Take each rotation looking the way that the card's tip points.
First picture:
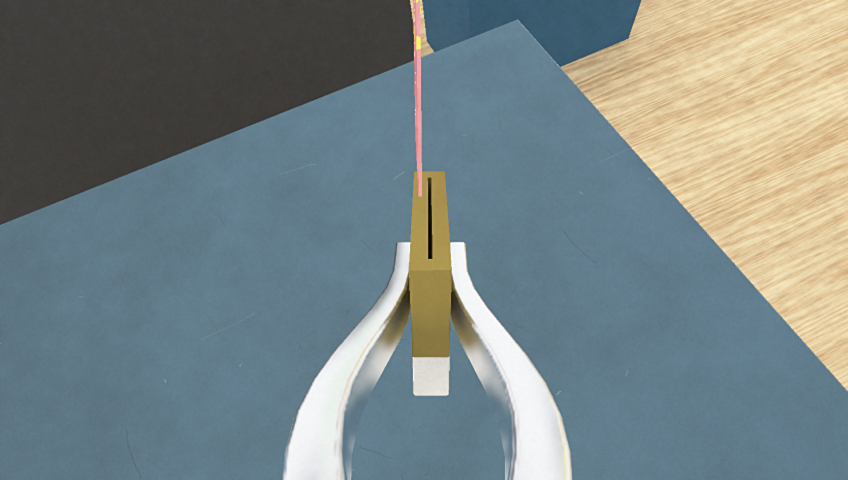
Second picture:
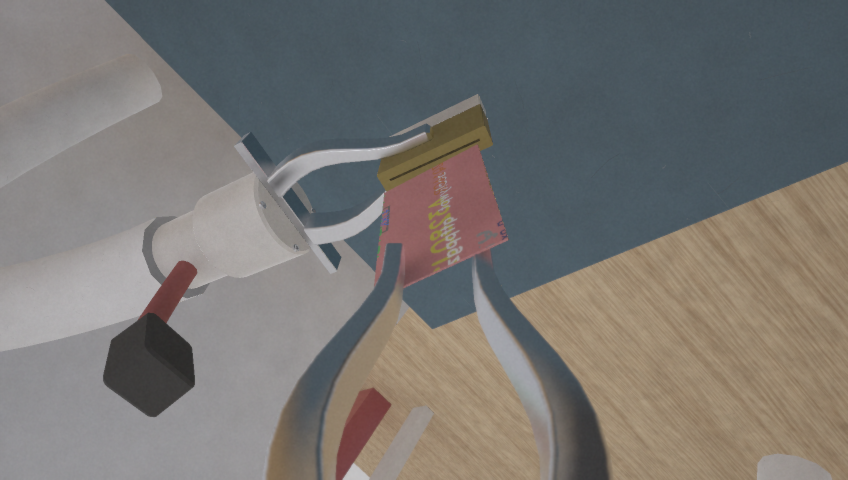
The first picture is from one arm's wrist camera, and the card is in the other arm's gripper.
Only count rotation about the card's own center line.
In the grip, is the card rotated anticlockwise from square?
yes
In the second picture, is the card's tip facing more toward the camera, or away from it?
away
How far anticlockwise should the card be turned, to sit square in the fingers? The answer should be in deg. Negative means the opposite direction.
-28
